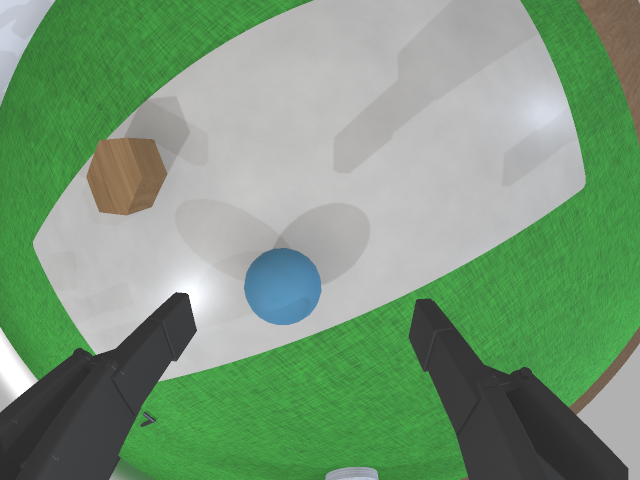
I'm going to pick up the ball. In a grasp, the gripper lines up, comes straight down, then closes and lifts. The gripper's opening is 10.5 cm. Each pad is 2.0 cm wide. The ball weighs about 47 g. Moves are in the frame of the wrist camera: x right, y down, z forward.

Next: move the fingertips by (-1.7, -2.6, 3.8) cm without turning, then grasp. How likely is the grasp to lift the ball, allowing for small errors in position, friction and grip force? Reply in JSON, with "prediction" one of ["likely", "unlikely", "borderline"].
{"prediction": "unlikely"}
